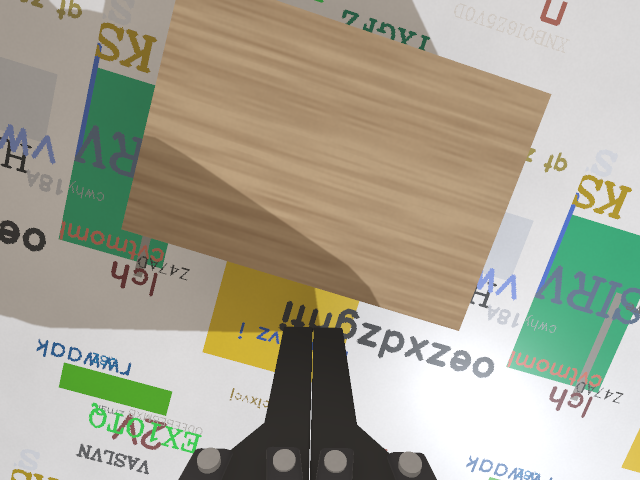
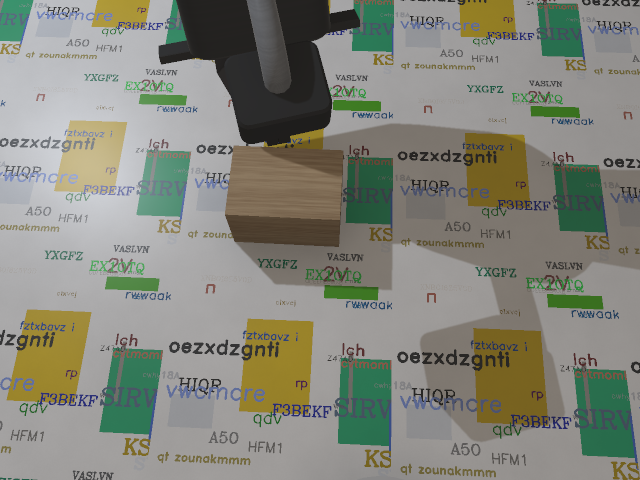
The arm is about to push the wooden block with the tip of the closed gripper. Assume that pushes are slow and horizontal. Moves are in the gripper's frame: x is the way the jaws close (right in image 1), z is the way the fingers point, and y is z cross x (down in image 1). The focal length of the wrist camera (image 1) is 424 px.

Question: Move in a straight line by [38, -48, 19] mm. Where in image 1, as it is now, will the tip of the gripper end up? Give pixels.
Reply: [454, 176]

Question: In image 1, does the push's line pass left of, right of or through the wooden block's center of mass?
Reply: Right of it

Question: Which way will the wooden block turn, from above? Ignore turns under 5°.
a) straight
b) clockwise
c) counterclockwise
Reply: c
